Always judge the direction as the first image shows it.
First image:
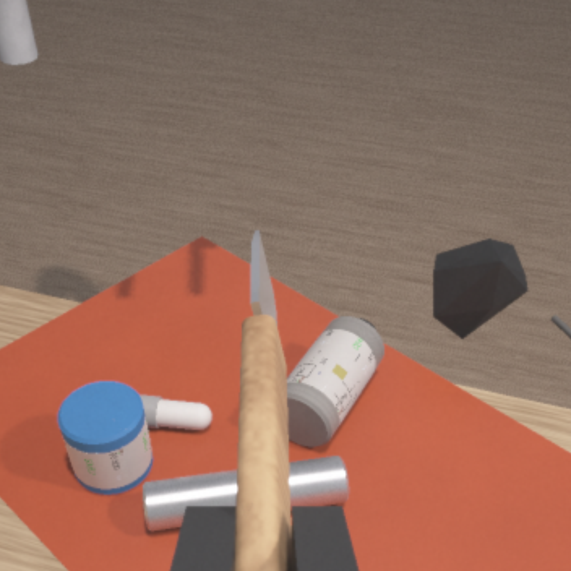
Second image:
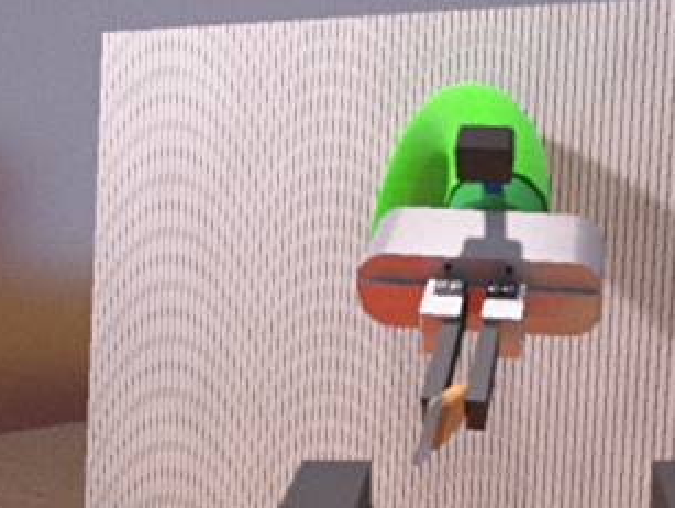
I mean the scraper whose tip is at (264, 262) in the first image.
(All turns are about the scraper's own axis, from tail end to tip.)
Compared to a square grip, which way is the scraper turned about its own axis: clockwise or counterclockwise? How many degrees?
Counterclockwise, 11°

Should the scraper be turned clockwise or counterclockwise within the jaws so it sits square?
Clockwise
